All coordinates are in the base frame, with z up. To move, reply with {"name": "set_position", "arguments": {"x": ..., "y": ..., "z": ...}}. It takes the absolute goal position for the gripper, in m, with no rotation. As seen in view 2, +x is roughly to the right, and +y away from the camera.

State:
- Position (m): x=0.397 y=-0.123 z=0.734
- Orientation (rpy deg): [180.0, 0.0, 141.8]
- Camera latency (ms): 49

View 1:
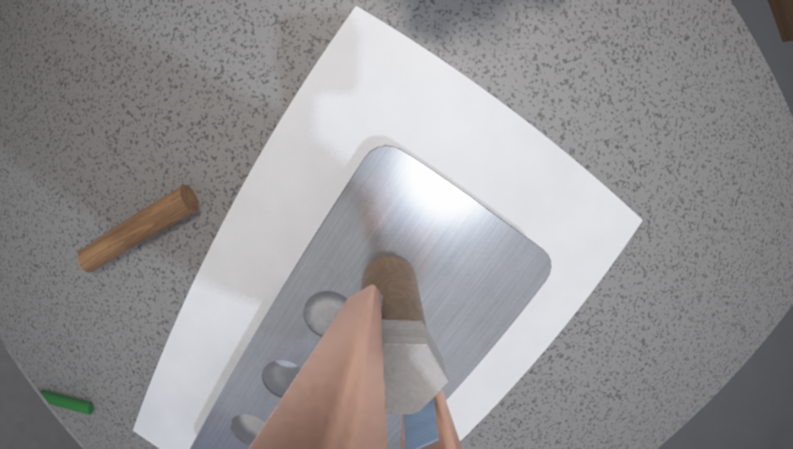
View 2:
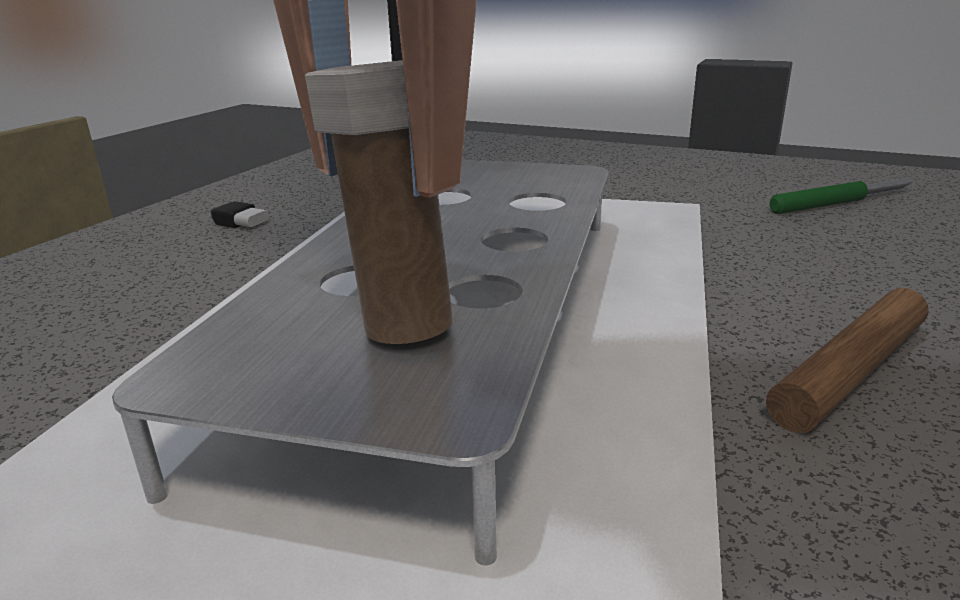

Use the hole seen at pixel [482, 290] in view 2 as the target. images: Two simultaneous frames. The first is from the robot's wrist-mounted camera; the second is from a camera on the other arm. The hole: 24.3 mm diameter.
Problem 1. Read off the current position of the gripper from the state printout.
x=0.397 y=-0.123 z=0.734
